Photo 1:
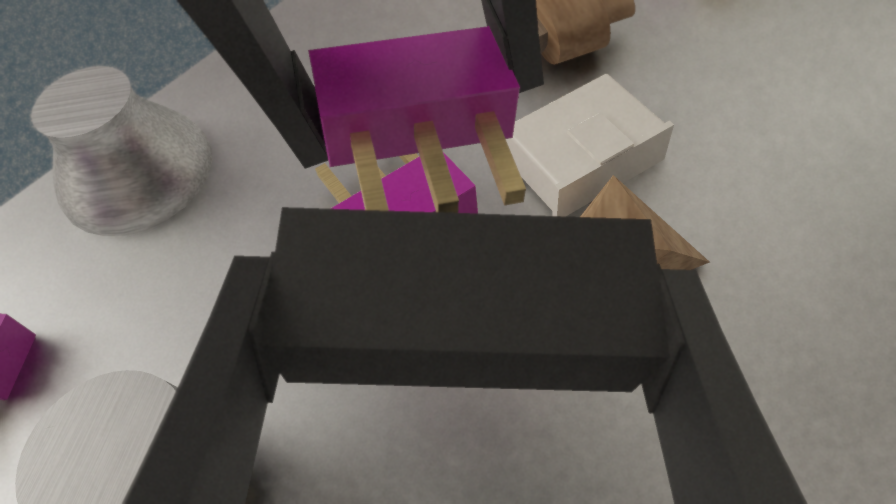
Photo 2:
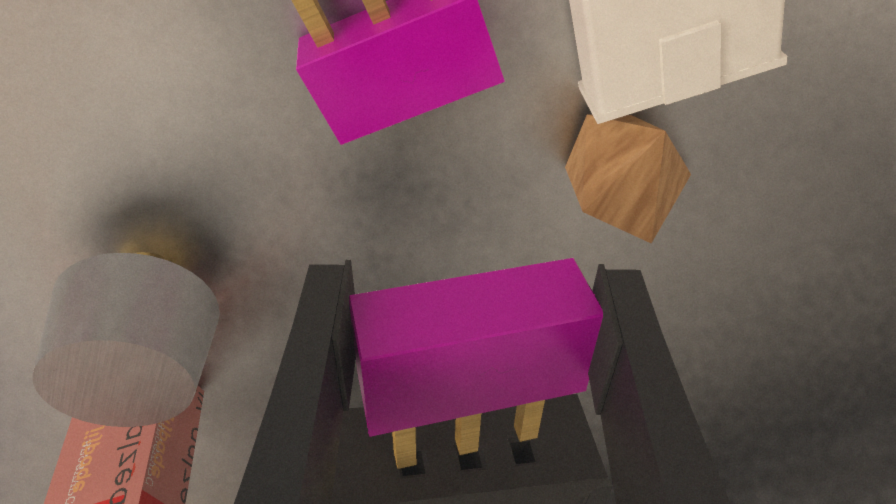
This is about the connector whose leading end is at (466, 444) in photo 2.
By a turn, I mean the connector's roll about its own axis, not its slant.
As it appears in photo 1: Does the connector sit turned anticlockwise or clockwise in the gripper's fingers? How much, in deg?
Clockwise, 15°

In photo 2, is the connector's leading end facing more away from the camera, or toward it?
Away

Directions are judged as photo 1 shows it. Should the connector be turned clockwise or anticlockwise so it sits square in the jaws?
Anticlockwise

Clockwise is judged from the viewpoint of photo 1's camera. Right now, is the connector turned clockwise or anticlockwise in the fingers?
Clockwise

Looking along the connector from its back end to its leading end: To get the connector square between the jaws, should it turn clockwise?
Yes
